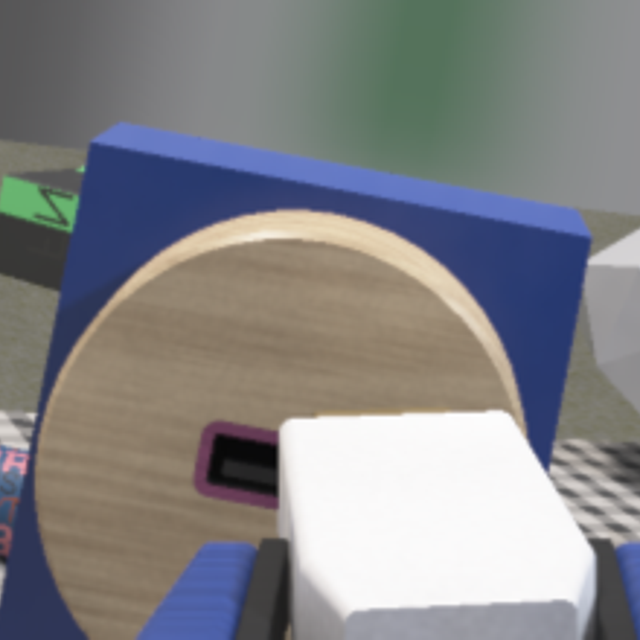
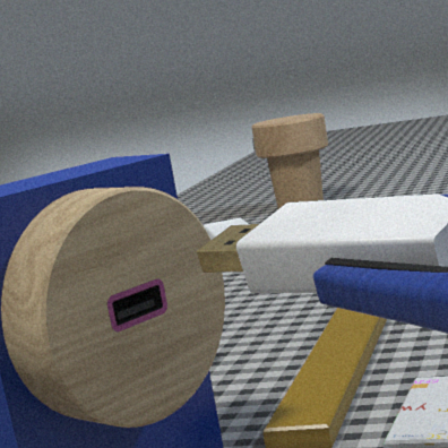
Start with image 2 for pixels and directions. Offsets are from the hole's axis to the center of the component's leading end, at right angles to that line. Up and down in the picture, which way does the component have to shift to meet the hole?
Down
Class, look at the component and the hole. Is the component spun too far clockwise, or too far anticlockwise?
anticlockwise
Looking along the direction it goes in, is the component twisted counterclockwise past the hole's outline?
Yes.
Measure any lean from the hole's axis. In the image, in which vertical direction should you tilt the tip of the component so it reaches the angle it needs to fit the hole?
Up
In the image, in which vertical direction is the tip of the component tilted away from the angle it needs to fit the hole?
Down
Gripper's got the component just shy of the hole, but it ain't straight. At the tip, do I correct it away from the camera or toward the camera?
Away
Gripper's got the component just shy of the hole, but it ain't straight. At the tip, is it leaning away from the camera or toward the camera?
Toward
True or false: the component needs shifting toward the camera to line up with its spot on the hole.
True
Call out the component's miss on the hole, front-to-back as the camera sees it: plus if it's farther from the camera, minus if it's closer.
+5.8 mm
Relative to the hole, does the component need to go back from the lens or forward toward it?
Forward toward the lens, 5.8 mm.
